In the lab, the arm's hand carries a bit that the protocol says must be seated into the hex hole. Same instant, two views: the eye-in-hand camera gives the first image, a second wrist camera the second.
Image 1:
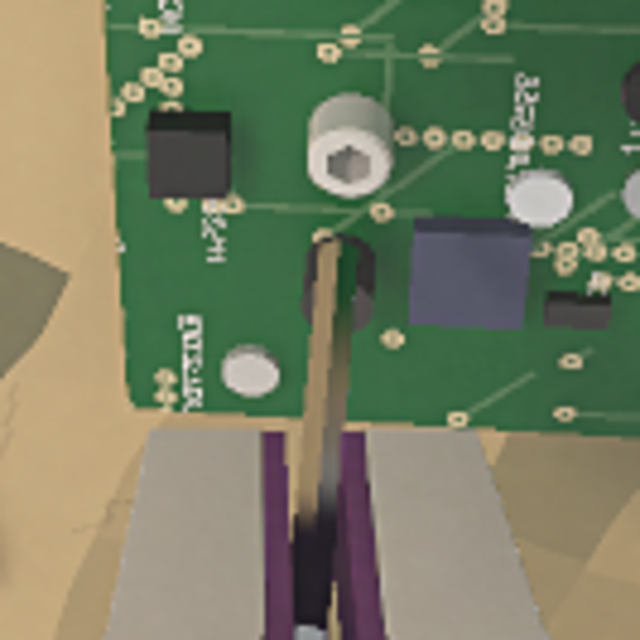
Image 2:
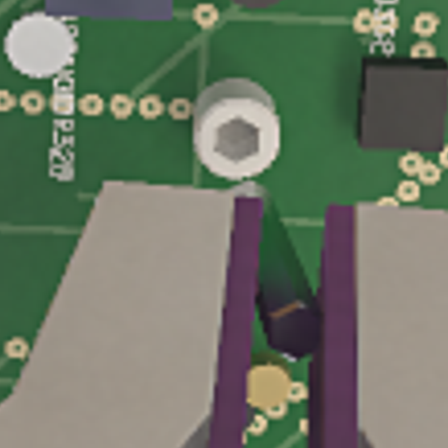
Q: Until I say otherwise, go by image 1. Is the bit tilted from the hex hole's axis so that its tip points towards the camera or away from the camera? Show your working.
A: If it were straight, the bit would be seen about 40° from end-on
It's seen about 51° from end-on
Its back end leans 51 - 40 = 11° away from the camera, so its tip points towards the camera
So: towards
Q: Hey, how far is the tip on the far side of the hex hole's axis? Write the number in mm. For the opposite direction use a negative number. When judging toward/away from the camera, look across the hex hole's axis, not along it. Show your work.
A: Image 1: tip at (339, 251), hex hole at (348, 165)
Image 2: tip at (248, 201), hex hole at (237, 140)
Let g be the gap along the axis, d the offset away from image 1's camera, and s the offset to the right in image 1
s ≈ -0.3 mm
In image 1 it looks 6.8 mm out along the axis: 0.61 g + 0.79 d = 6.8
In image 2 it looks 4.7 mm out along the axis: 0.37 g - 0.91 d - 0.21 s = 4.7
Solving: g = 11.6 mm, d = -0.4 mm
So: -0.4
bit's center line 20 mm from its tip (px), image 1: (321, 463)
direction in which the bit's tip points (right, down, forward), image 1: [0.10, -0.78, 0.62]
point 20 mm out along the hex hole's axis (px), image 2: (251, 242)
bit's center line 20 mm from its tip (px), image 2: (273, 268)
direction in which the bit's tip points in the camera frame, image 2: [-0.04, -0.13, 0.99]
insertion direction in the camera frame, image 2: [-0.02, -0.32, 0.95]
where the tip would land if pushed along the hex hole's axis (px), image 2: (240, 144)
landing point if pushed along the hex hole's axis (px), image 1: (345, 162)
